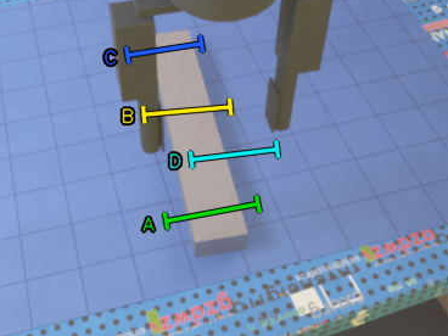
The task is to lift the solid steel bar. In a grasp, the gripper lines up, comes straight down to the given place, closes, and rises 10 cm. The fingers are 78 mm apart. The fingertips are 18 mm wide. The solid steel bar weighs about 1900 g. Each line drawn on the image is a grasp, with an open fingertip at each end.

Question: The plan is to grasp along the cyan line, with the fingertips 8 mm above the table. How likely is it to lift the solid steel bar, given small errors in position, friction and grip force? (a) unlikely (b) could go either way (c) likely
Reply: a
